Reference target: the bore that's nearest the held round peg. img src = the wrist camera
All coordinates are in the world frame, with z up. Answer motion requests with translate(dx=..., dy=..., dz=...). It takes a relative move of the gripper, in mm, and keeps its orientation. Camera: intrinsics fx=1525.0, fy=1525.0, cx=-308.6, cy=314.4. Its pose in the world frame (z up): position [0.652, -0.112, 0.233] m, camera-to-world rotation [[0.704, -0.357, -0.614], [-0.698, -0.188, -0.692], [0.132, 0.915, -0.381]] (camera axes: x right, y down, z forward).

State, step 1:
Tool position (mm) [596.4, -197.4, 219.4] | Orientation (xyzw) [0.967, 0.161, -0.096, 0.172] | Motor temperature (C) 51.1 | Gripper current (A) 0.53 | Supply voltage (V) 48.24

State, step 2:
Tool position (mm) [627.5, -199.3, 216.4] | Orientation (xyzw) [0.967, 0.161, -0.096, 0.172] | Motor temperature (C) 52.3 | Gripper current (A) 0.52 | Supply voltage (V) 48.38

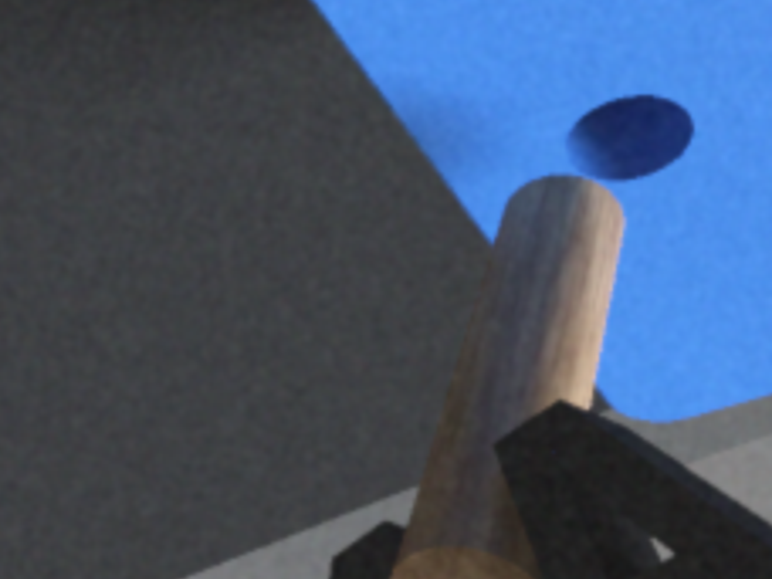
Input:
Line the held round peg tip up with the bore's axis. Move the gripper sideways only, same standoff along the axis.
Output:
translate(dx=4.5, dy=-2.7, dz=1.4)
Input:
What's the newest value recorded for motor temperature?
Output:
52.3 C
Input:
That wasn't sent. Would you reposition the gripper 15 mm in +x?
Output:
translate(dx=15.0, dy=0.0, dz=0.0)
